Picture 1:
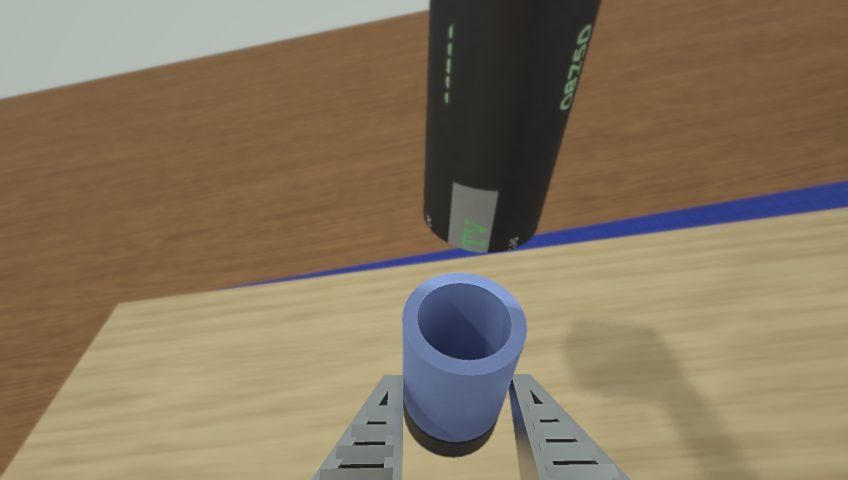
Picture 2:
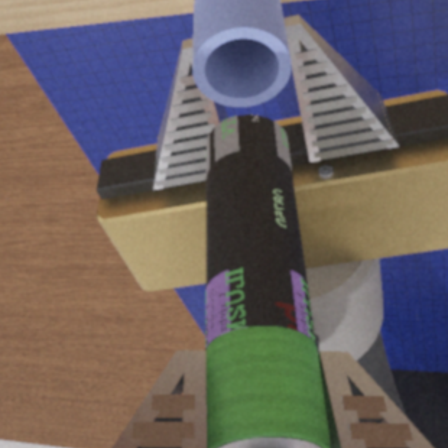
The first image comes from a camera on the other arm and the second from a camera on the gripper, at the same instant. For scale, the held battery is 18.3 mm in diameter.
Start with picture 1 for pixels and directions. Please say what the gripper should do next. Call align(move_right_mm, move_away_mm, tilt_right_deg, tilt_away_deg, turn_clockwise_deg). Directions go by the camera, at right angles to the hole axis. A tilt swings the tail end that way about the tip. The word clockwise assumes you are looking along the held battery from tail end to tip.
align(0.2, 0.1, 0, 0, 0)
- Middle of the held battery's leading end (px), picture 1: (480, 214)
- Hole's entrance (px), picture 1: (464, 318)
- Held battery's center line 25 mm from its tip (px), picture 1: (505, 49)
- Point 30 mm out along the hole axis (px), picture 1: (483, 200)
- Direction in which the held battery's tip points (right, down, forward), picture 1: [-0.03, 0.74, 0.67]
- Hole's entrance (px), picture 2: (241, 69)
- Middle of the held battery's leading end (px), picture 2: (246, 143)
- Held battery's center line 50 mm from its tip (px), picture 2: (261, 357)
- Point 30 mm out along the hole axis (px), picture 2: (248, 152)
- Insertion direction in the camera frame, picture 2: [-0.01, -0.70, 0.71]
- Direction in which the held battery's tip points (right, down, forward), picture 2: [0.00, -0.70, 0.71]
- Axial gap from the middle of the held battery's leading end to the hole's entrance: 27 mm
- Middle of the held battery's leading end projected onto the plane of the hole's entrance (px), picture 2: (241, 70)
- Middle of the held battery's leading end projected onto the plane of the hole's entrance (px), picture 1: (463, 318)

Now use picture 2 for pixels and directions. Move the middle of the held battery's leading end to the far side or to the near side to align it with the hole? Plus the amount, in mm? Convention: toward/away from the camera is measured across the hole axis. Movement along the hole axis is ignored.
0 mm
